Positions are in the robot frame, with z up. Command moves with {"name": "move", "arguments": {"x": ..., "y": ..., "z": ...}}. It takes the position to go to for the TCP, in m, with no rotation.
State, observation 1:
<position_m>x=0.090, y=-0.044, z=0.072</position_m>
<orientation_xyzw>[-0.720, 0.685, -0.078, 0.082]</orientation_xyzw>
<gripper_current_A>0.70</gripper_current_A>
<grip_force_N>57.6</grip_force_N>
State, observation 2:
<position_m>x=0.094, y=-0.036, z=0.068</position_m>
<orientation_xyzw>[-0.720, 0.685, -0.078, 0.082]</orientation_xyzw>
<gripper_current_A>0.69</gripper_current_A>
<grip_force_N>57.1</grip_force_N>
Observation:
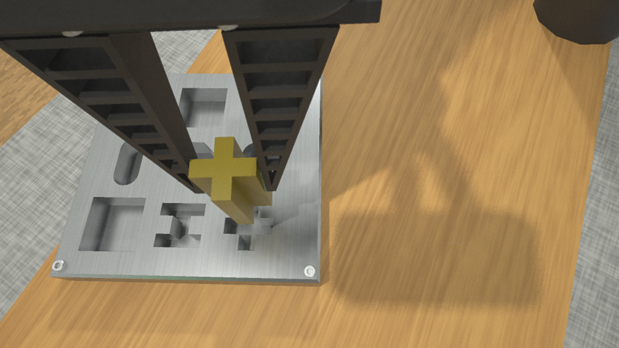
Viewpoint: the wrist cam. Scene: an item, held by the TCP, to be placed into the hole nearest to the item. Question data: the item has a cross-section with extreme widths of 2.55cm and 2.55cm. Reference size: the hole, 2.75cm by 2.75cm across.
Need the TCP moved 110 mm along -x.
{"name": "move", "arguments": {"x": -0.016, "y": -0.036, "z": 0.068}}
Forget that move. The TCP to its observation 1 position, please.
{"name": "move", "arguments": {"x": 0.090, "y": -0.044, "z": 0.072}}
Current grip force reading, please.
57.1 N
